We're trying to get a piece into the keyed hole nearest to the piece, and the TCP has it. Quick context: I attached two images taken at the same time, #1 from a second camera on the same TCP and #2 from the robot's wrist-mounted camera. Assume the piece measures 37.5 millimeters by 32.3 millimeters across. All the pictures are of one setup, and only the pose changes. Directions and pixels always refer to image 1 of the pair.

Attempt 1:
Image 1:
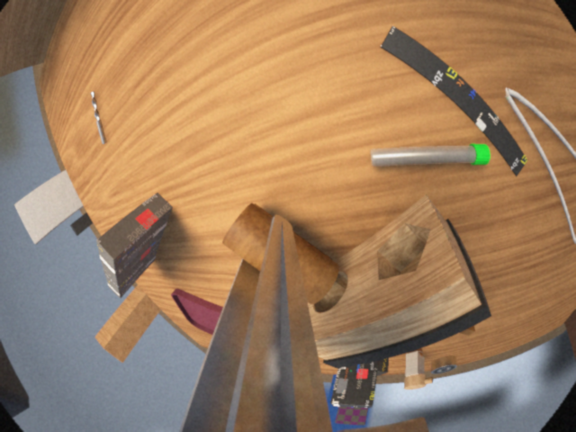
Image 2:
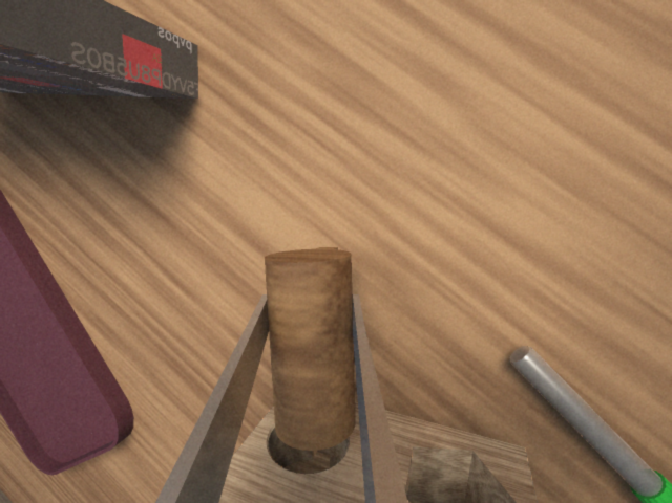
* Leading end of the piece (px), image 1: (322, 283)
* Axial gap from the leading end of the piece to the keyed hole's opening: 9.5 mm

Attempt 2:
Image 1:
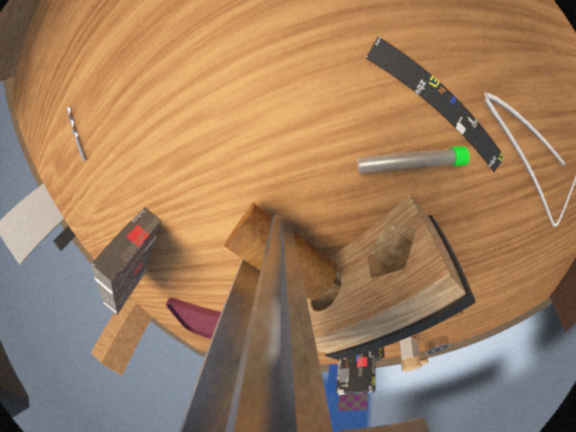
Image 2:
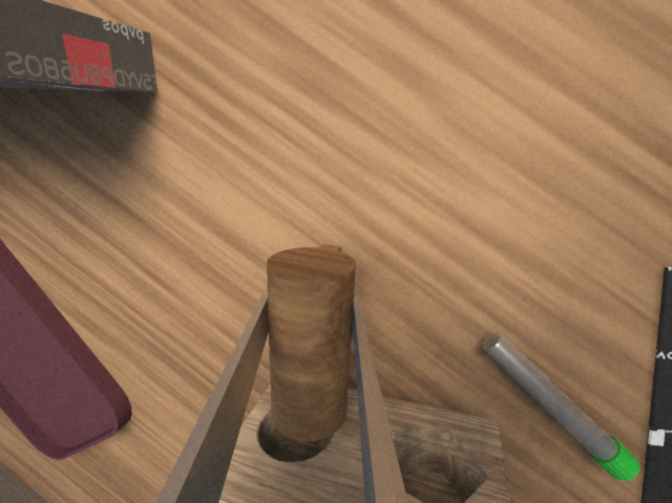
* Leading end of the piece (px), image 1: (320, 279)
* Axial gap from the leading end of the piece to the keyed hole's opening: 10.0 mm

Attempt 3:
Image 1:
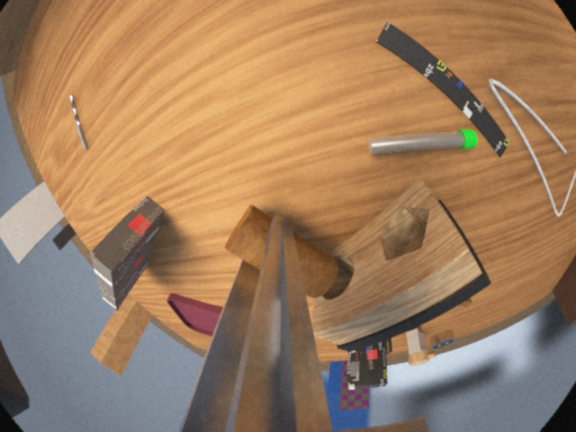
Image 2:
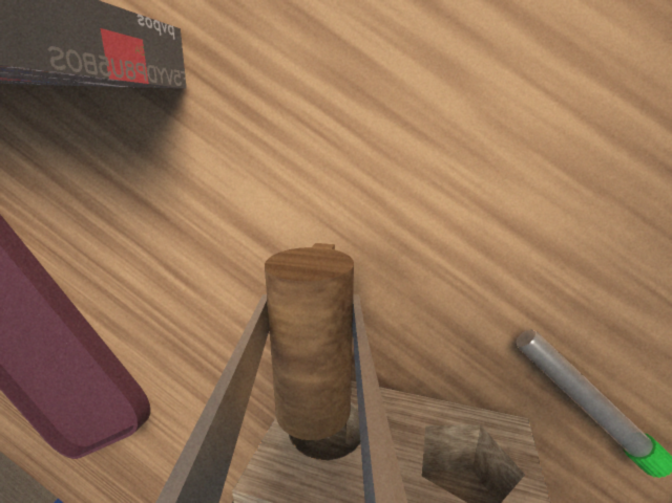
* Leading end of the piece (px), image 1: (321, 277)
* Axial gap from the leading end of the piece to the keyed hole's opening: 8.5 mm

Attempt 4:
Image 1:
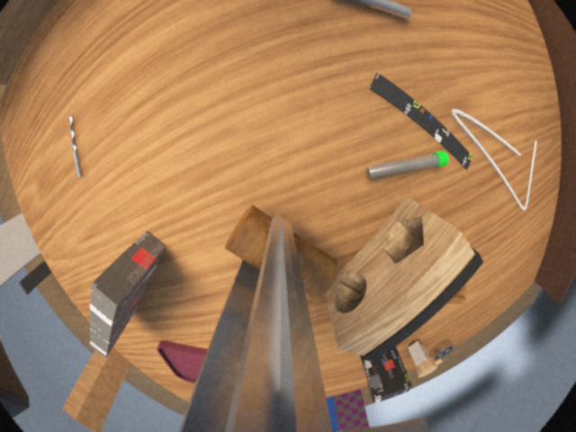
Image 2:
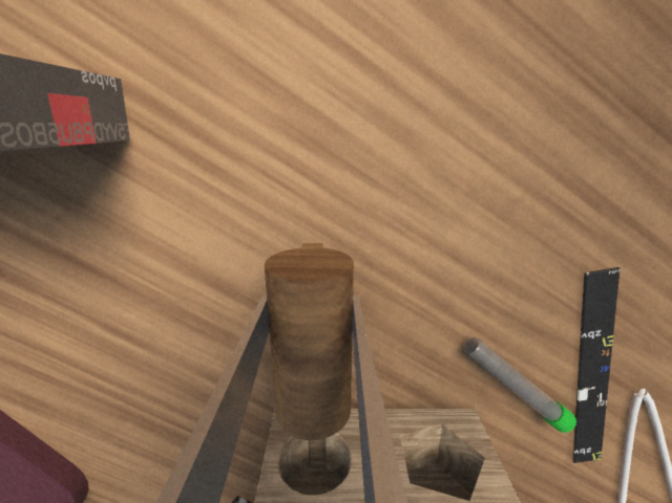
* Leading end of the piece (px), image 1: (321, 277)
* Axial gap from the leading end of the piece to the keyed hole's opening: 29.4 mm

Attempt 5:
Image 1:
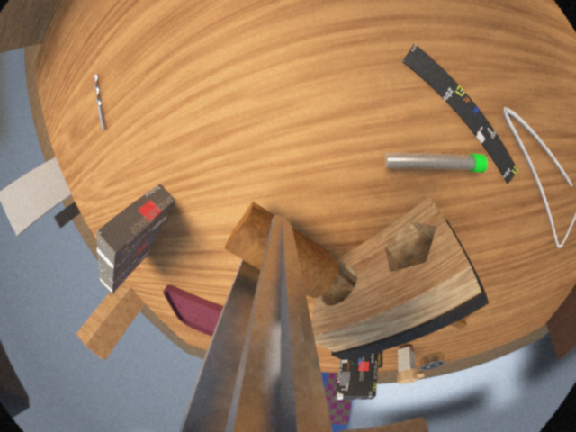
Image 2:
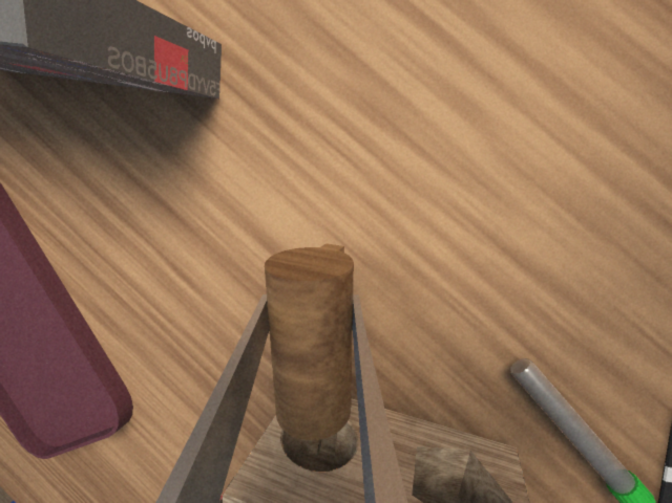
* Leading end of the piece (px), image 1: (321, 277)
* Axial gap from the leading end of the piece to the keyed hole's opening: 13.8 mm
